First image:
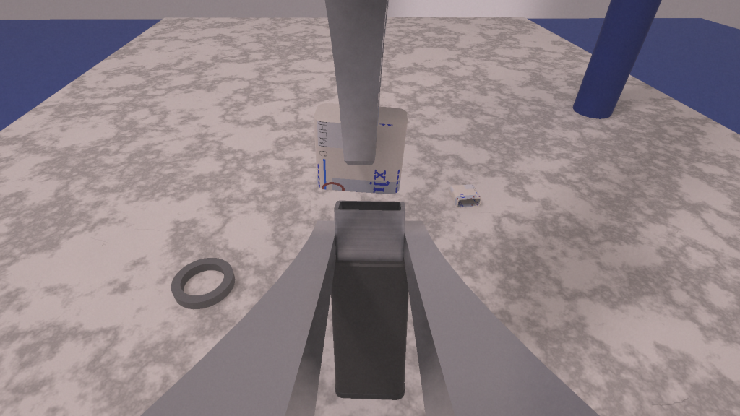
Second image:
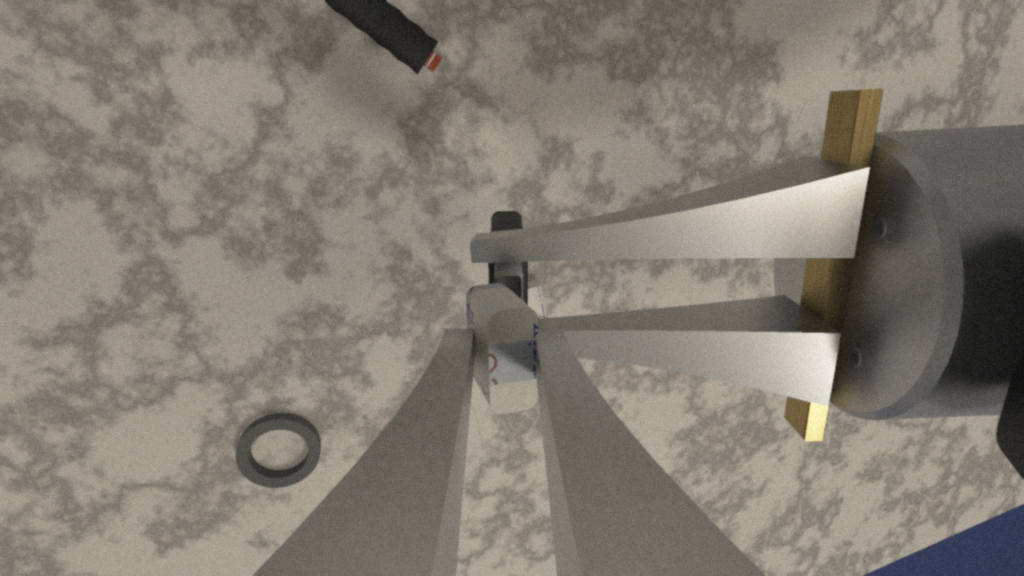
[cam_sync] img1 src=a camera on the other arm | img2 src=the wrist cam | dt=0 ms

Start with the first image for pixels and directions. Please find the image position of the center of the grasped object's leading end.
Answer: (358, 181)
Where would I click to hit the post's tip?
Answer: (369, 205)
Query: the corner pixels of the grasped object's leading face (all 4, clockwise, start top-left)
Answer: (321, 168), (399, 173), (399, 195), (315, 189)
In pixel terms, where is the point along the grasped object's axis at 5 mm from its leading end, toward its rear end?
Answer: (359, 167)
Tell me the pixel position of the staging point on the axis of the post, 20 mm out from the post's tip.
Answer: (369, 135)
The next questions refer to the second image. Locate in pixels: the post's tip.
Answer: (509, 308)
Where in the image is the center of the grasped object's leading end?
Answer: (488, 329)
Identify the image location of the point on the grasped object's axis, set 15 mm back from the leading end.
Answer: (505, 351)
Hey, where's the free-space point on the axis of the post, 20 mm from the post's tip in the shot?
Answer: (510, 341)
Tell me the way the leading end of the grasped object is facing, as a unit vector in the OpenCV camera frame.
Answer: [-0.30, -0.25, 0.92]
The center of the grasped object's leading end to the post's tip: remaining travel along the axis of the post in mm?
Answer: 5.4 mm
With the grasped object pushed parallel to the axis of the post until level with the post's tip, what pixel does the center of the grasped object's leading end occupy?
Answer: (488, 321)
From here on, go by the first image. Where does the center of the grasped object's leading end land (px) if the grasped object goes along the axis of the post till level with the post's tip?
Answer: (359, 198)
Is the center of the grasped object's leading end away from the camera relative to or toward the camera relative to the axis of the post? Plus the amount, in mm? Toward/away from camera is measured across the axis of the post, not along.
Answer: 5.4 mm away
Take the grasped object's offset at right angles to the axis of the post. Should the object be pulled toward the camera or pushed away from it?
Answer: pulled
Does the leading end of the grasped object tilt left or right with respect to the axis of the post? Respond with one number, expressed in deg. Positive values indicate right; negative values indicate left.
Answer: -2.5
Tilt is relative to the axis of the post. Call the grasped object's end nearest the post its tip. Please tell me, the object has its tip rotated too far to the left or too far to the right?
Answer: Too far to the left.
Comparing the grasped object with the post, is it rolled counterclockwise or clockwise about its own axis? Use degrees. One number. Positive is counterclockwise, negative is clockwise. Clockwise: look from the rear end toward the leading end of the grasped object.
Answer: -0.3
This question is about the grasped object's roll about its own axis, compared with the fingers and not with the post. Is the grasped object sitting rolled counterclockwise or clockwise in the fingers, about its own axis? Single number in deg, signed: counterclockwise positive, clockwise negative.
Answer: +0.5
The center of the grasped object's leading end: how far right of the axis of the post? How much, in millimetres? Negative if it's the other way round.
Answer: -3.1
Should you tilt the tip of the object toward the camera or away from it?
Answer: toward
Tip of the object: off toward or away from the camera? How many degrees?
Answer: Away, 16.6°
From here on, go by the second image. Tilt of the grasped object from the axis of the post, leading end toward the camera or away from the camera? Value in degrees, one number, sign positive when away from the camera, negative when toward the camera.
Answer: +4.2
